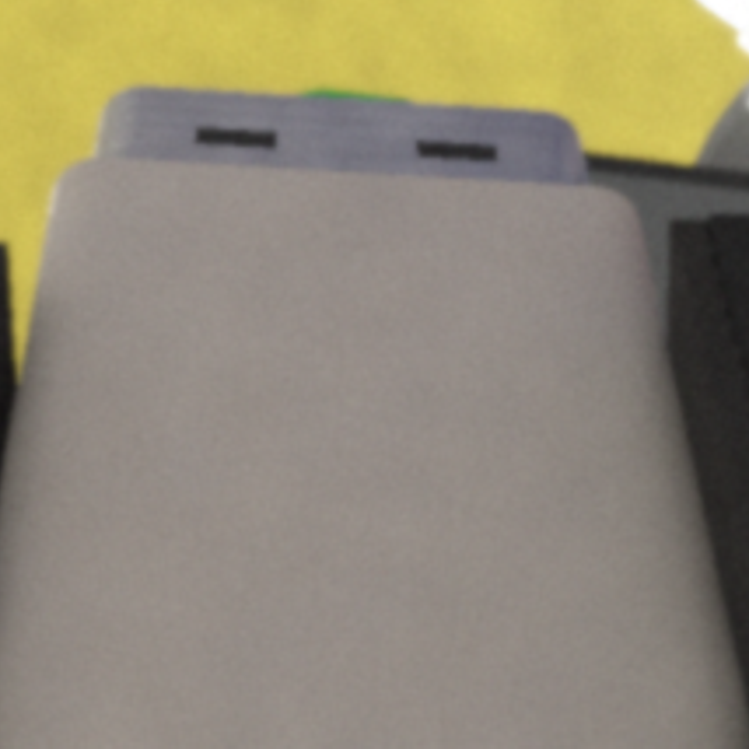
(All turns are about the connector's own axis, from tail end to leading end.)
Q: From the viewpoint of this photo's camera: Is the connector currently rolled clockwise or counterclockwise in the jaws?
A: clockwise

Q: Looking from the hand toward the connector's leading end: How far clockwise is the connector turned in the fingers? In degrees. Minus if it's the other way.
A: 5.8

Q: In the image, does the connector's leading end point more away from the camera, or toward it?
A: away
